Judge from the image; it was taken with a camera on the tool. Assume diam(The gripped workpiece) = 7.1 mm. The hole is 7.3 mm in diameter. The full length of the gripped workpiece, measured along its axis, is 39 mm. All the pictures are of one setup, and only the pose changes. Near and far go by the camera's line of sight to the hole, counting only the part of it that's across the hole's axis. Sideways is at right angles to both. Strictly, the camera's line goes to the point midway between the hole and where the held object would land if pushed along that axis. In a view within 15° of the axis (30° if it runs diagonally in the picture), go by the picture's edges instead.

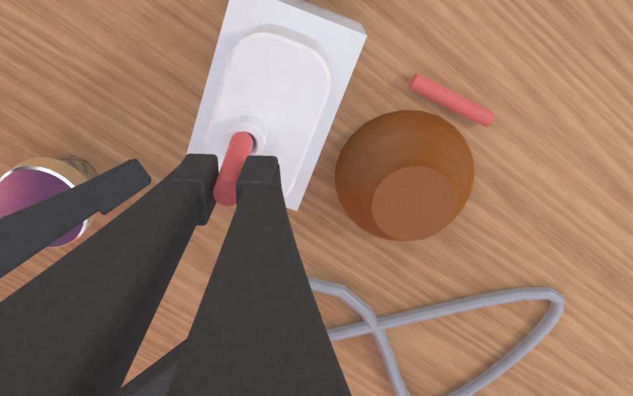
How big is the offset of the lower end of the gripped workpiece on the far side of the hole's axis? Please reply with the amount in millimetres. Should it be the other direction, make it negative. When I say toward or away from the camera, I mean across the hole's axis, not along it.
-1

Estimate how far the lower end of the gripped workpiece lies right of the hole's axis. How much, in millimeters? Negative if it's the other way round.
-1

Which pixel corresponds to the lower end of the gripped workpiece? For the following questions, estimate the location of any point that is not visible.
(241, 142)

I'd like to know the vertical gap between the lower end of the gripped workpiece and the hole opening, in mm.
1 mm

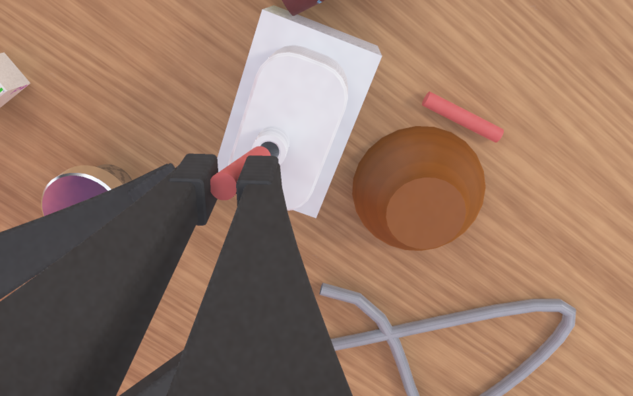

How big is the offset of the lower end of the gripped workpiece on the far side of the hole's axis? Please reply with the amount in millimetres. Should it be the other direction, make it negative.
-4

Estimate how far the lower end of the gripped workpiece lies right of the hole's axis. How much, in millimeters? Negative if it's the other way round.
-2

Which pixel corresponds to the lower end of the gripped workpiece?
(260, 157)

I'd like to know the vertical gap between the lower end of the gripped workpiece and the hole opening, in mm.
18 mm

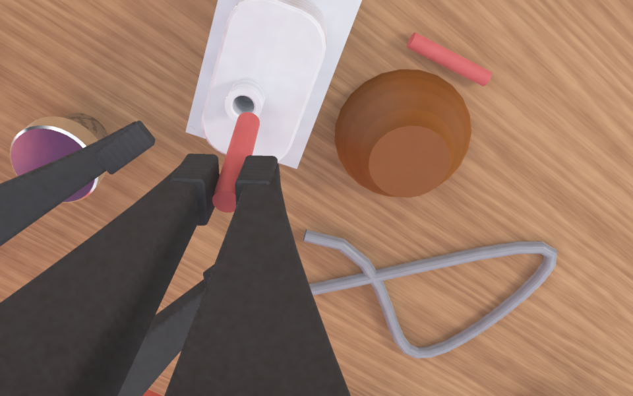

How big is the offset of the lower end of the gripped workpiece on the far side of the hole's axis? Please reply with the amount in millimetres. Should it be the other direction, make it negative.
-2

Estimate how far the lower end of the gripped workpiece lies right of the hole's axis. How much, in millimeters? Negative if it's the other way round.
+3

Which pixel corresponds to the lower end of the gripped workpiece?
(248, 122)

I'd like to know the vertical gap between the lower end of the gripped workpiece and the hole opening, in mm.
15 mm

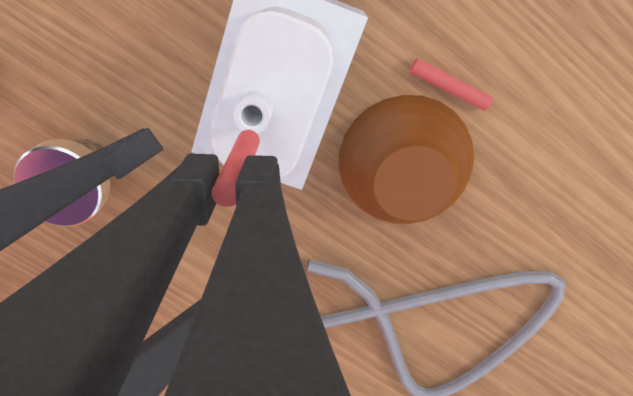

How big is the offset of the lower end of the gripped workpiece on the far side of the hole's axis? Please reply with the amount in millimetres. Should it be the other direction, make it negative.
+3

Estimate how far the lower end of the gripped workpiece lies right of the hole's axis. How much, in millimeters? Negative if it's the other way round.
+3

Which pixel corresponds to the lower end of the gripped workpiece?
(248, 140)

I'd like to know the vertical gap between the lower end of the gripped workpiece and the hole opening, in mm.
14 mm

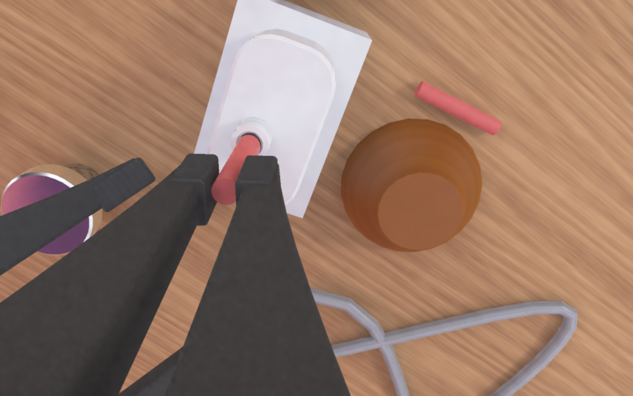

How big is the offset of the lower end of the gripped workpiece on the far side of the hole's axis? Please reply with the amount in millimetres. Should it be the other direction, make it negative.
0

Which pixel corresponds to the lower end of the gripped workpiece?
(248, 145)

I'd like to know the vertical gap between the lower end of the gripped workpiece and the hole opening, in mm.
1 mm

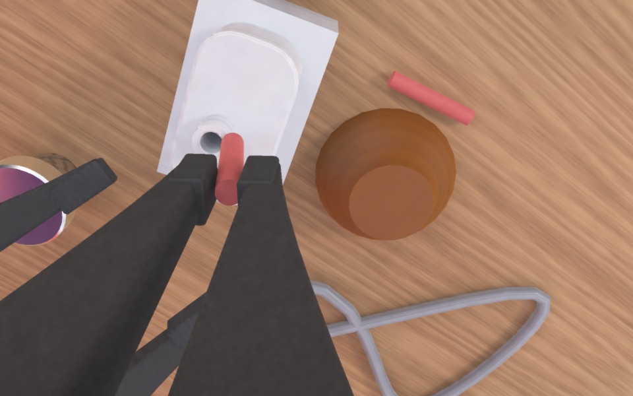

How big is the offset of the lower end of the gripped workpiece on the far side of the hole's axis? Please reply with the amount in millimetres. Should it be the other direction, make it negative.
-4

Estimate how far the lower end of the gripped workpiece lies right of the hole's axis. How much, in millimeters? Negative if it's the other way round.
+6

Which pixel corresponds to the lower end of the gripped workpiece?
(232, 143)

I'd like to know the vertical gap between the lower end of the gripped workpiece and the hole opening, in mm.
1 mm

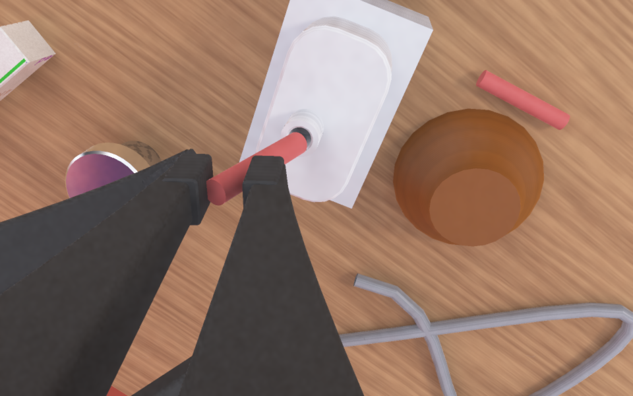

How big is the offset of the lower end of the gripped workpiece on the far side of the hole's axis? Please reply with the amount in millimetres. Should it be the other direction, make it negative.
0

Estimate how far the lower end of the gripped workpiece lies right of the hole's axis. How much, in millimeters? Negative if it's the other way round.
0

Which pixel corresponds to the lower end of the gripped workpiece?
(297, 143)

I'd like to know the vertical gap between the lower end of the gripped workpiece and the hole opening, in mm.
4 mm
